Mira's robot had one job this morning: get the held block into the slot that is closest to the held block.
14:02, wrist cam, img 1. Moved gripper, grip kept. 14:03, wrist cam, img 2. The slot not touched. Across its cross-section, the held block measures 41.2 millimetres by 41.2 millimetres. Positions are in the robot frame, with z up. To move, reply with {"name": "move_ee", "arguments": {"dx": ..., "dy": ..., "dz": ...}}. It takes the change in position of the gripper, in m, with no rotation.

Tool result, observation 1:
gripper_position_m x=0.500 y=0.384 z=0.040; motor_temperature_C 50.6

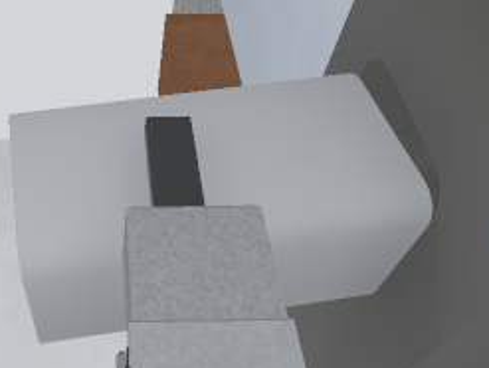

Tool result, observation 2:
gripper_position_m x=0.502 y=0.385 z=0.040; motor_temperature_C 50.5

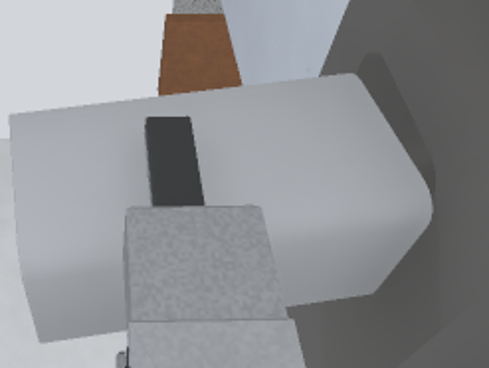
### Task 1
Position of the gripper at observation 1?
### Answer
x=0.500 y=0.384 z=0.040
